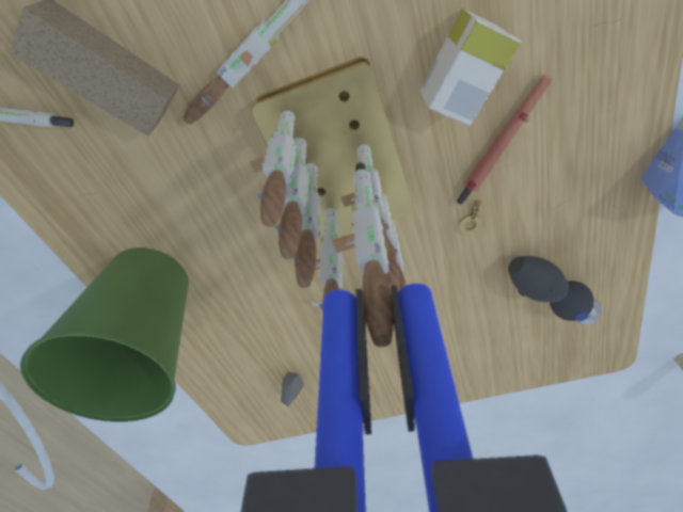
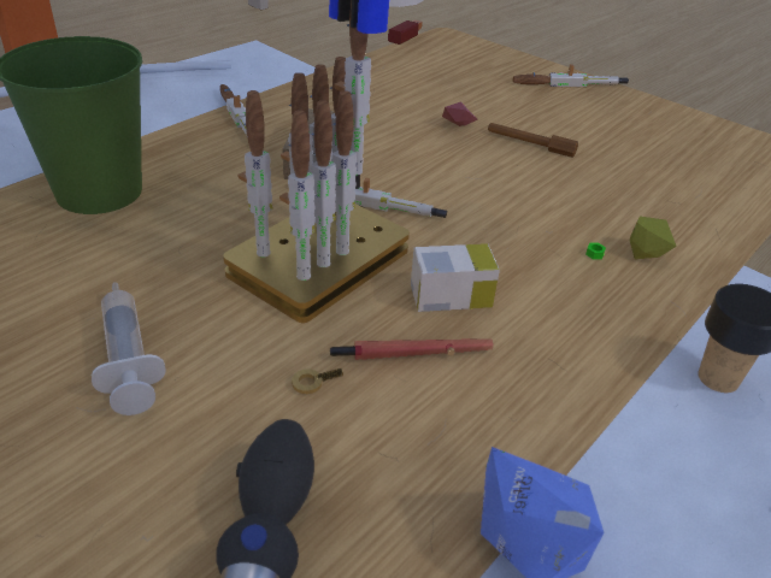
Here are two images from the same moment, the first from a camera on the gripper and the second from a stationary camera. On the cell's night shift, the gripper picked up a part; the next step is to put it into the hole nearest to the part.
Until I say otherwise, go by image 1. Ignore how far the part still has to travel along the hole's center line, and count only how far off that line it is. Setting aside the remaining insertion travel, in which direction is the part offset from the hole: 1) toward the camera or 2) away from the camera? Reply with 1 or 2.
2
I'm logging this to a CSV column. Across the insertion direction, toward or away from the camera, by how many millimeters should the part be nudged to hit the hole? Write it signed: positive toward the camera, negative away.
4.9
